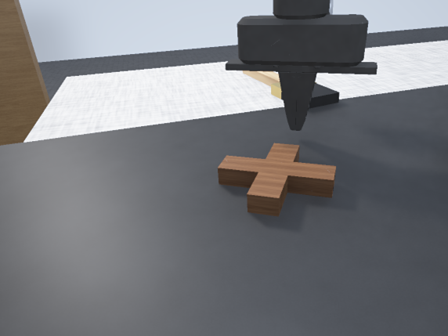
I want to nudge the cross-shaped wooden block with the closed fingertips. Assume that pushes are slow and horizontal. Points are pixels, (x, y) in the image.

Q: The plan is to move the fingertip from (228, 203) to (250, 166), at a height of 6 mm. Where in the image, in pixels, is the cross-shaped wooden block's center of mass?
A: (276, 175)

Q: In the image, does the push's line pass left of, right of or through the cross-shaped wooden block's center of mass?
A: Left of it

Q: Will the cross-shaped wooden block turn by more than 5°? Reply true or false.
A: true
